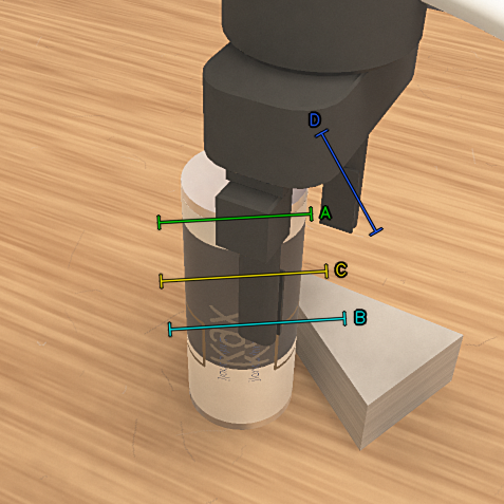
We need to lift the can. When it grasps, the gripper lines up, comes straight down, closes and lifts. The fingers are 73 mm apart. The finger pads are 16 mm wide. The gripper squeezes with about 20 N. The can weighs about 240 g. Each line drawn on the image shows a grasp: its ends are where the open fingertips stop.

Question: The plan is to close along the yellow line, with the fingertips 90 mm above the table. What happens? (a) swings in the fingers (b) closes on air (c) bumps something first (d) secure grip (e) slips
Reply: d
